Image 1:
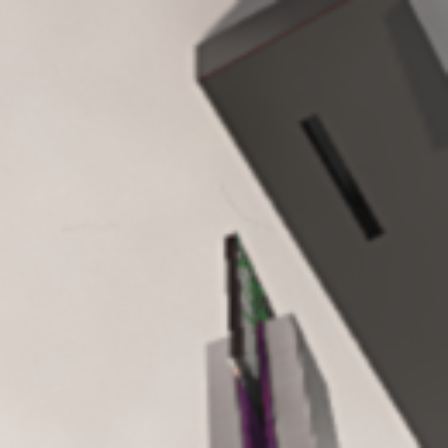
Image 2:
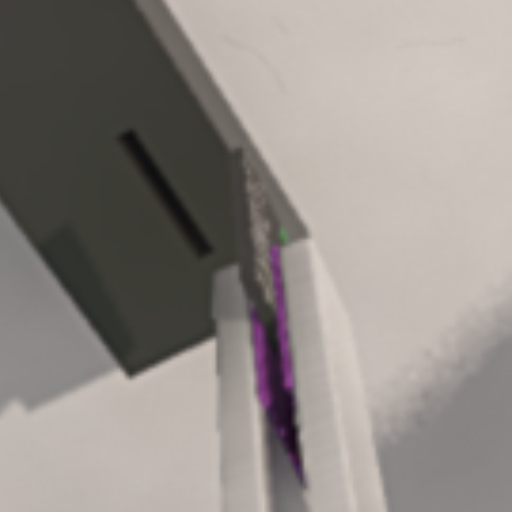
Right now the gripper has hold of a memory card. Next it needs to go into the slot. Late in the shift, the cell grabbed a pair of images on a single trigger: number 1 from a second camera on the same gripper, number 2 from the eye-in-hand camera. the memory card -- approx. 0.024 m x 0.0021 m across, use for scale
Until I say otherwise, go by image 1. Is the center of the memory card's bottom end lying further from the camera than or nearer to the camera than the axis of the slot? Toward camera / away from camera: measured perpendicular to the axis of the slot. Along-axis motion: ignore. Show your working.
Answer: Image 1: leading end at (261, 298), slot at (342, 179)
Image 2: leading end at (270, 219), slot at (165, 195)
Let g be the gap along the axis, d the offset away from image 1's camera, and s the offset to the right in image 1
s ≈ -16.3 mm
In image 1 it looks 13.7 mm out along the axis: 0.44 g + 0.9 d + 0.08 s = 13.7
In image 2 it looks 2.9 mm out along the axis: 0.49 g - 0.84 d + 0.22 s = 2.9
Solving: g = 22.7 mm, d = 5.5 mm
Final answer: further
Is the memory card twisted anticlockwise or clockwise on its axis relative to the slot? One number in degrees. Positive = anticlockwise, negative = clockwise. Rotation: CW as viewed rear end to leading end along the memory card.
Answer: -6
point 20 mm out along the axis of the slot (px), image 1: (359, 235)
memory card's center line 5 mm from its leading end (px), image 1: (263, 316)
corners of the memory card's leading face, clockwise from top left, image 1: (223, 235), (236, 230), (297, 358), (284, 362)
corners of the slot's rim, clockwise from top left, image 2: (113, 137), (132, 127), (214, 251), (196, 260)
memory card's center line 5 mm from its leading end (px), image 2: (272, 238)
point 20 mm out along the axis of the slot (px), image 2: (163, 266)
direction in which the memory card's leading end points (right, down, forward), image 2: [-0.03, -0.38, 0.92]
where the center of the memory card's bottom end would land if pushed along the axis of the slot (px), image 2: (261, 143)
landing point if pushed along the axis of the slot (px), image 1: (252, 228)
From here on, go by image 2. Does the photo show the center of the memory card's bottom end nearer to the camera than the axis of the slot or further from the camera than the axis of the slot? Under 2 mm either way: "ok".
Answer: nearer
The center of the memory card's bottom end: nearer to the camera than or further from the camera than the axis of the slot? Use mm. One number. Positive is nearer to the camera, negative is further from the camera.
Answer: +8.5
